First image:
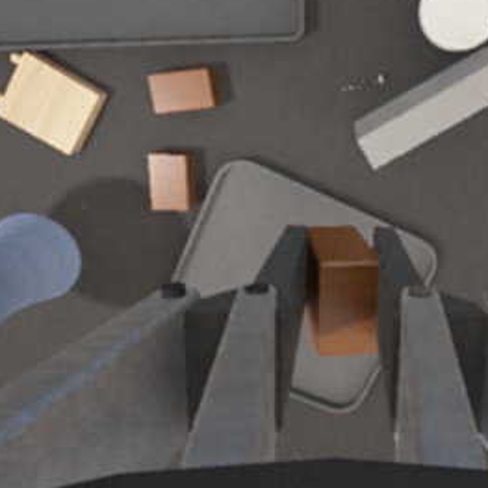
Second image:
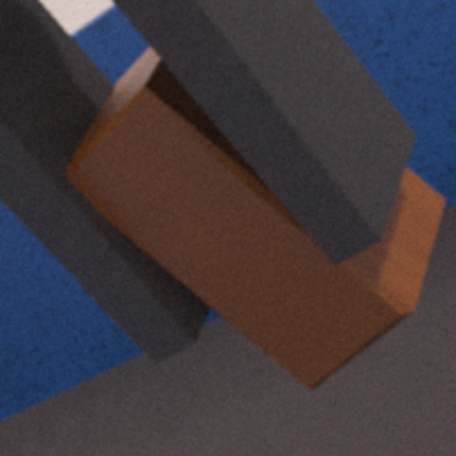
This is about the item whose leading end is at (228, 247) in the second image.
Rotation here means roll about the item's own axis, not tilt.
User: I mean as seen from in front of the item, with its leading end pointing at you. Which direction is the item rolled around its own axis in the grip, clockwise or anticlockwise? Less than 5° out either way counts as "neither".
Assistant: anticlockwise
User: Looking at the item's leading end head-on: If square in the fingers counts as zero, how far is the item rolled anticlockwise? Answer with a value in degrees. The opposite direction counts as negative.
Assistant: 11
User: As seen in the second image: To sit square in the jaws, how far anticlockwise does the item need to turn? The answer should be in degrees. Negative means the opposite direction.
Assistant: -11
